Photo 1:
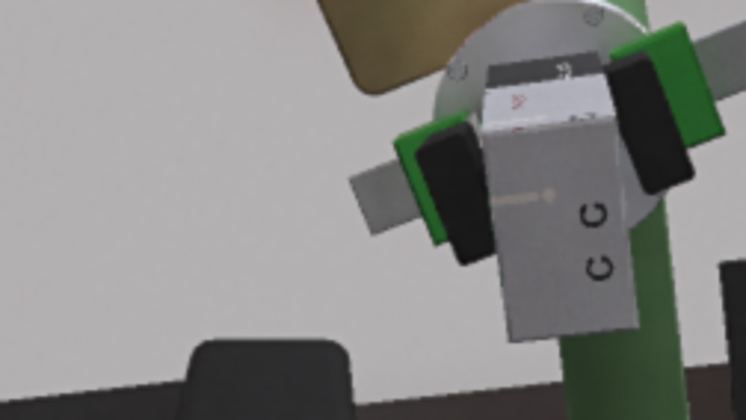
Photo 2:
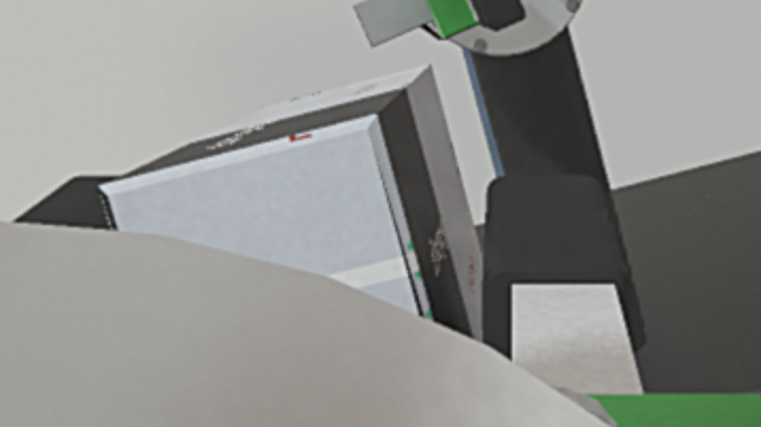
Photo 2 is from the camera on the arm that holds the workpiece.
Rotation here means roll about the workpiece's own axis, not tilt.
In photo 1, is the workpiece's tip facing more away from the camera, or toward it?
toward
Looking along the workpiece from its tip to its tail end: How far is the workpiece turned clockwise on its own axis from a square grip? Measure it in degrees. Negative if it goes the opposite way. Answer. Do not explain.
14.6
